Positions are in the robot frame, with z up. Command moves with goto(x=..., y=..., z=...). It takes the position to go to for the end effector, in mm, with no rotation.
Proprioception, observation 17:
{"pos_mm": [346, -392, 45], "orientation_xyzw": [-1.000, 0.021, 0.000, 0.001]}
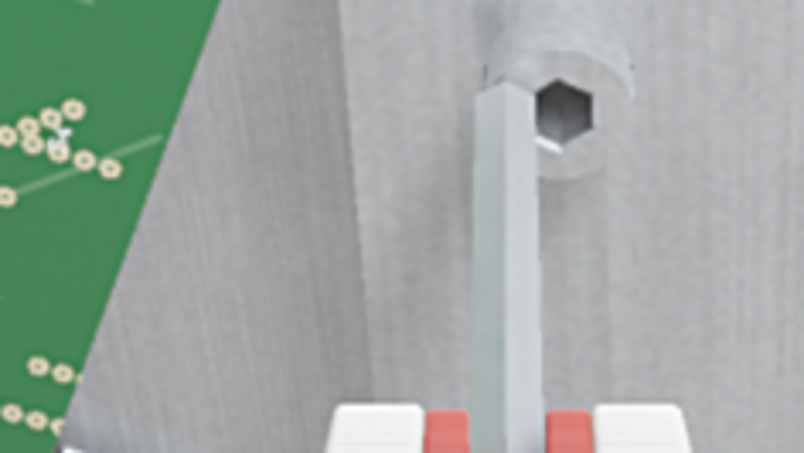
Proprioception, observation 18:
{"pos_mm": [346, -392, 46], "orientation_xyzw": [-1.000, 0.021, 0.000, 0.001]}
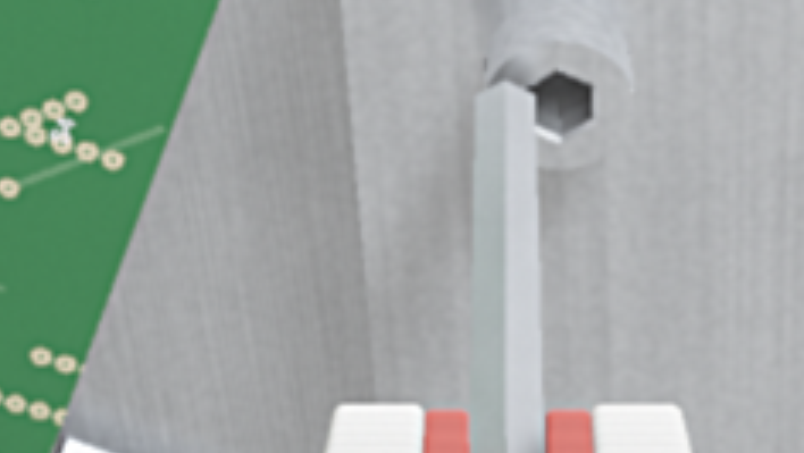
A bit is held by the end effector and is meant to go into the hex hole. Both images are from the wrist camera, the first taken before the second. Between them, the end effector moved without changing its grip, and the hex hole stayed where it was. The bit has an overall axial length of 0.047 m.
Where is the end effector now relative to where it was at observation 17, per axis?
[0, 0, 1]
